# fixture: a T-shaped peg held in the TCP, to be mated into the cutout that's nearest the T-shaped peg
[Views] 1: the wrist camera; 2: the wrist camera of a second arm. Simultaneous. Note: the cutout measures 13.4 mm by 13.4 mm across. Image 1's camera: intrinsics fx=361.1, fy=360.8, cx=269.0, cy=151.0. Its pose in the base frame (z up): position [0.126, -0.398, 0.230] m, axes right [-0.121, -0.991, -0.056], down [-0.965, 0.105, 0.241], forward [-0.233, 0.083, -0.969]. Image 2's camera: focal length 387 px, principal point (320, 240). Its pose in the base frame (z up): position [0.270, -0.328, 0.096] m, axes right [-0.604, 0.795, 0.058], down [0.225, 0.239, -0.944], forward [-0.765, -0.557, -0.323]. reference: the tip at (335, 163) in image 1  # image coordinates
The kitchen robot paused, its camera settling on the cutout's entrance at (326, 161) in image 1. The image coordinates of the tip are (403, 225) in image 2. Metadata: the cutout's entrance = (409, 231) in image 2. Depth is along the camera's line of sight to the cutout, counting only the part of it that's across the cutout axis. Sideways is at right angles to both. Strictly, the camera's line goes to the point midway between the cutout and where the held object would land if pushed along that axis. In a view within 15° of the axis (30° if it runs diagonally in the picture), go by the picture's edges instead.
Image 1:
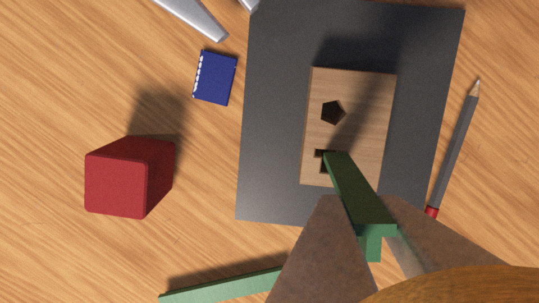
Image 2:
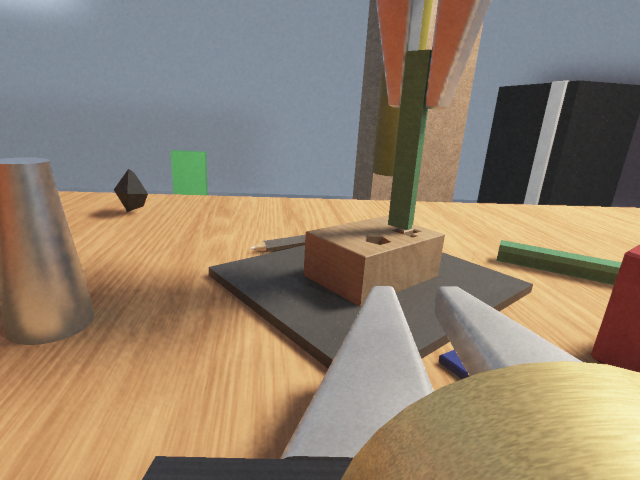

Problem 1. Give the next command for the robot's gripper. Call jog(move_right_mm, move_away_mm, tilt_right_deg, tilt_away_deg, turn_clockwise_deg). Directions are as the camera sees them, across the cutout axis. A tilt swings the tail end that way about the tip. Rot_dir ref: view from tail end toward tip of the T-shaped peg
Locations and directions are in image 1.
jog(-4.2, -2.4, -1, 0, 6)
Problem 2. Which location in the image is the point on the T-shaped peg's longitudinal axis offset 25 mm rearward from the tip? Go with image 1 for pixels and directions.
(342, 177)
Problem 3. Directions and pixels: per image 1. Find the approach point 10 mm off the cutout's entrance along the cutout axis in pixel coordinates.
(327, 166)
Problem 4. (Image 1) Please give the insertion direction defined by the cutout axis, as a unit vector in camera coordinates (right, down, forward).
[0.06, -0.24, 0.97]
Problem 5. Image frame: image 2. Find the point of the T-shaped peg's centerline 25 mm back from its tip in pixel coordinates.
(408, 182)
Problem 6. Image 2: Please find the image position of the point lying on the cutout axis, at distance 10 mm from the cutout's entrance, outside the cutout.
(412, 215)
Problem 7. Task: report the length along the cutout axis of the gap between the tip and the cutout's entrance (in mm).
2.5 mm
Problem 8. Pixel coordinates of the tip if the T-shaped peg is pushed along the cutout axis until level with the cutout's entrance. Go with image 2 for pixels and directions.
(403, 229)
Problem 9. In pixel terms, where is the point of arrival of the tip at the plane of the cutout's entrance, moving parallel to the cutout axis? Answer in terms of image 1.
(334, 162)
